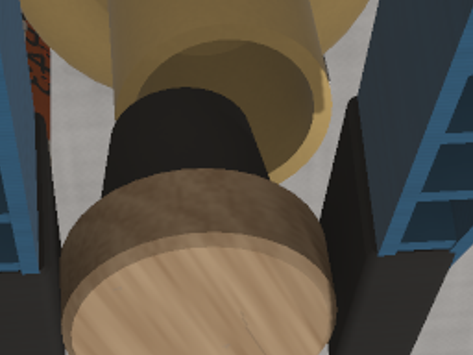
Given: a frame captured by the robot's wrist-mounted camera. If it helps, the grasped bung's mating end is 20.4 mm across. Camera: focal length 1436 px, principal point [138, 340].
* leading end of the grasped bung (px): [180, 140]
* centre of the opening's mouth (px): [223, 116]
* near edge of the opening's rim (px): [215, 40]
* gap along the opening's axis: 2.4 mm
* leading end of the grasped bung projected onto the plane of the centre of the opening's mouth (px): [179, 127]
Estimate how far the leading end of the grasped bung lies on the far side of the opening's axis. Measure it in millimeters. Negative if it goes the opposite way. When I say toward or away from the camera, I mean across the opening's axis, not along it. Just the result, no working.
0.8
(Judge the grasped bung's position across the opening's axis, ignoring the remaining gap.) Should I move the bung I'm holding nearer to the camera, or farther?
I should move it nearer.
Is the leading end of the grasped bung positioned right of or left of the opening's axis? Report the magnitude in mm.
5.3 mm left
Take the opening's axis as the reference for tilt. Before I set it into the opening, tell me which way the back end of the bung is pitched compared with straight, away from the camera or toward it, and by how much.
Away from the camera by 6°
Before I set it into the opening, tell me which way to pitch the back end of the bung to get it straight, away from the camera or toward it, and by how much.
Toward the camera by 6°
